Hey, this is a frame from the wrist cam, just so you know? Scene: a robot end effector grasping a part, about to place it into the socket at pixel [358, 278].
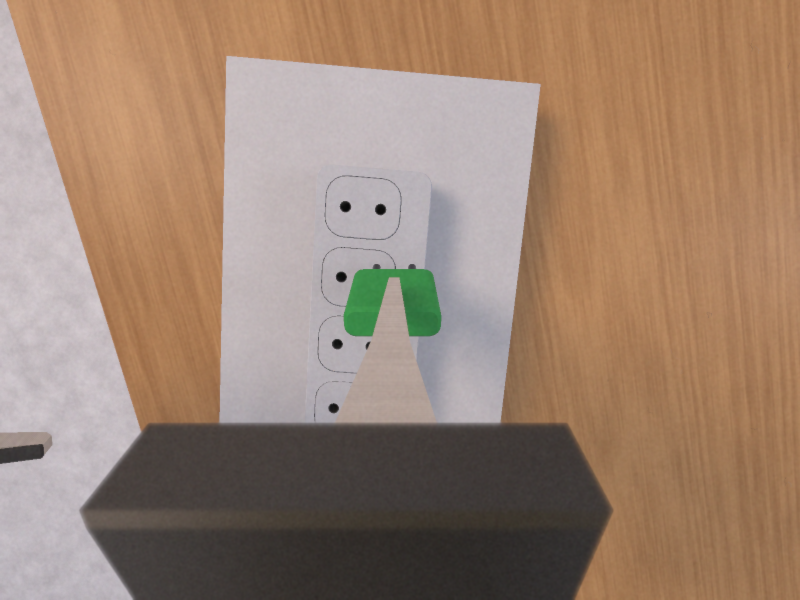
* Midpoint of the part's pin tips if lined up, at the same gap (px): [357, 279]
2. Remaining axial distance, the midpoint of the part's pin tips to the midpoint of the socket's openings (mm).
Unclear from nearly end-on: probably 2 to 24 mm. A side view would help.
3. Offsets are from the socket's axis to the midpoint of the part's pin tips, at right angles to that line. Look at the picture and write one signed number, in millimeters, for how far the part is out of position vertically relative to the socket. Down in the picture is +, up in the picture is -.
-6 mm
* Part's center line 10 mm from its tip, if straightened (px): [394, 267]
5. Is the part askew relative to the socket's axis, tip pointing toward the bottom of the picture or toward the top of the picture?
Up
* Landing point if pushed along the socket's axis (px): [394, 266]
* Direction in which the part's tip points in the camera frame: [0.00, -0.46, 0.89]
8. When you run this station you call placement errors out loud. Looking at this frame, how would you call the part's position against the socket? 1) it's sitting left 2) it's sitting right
2
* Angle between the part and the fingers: 0 degrees
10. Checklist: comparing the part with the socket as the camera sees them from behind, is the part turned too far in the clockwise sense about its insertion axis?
No
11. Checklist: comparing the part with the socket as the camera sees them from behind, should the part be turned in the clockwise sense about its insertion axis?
Yes
